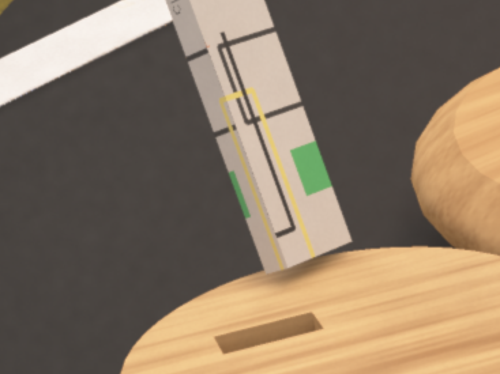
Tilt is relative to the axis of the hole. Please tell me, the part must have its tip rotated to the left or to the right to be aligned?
To the left.
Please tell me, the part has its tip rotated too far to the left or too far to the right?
Too far to the right.
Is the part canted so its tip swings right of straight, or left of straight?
Right
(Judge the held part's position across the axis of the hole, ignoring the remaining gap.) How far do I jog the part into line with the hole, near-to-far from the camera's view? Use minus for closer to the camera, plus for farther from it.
-30 mm
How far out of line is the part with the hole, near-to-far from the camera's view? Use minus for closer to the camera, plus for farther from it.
+30 mm
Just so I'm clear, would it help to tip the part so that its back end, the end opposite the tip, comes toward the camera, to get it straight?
Yes
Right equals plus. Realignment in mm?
-11 mm
